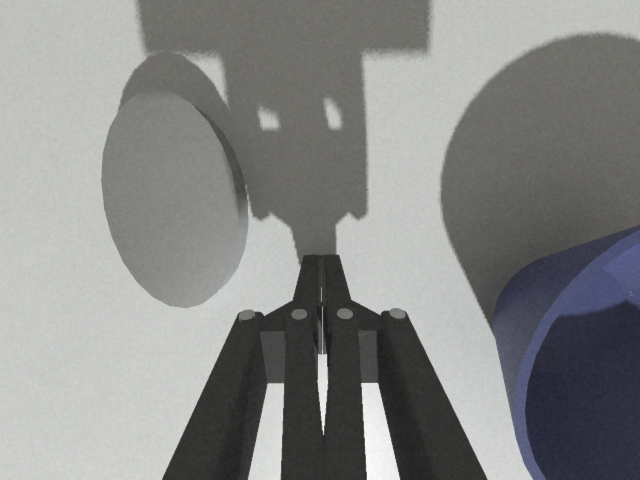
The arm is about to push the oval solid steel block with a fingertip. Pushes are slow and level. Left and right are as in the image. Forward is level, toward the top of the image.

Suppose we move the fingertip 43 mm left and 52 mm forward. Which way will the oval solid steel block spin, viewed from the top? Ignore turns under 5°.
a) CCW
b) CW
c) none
a

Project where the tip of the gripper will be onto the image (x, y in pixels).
[220, 156]

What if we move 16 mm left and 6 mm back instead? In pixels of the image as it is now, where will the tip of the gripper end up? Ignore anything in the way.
[286, 289]

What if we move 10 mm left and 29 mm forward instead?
[298, 210]
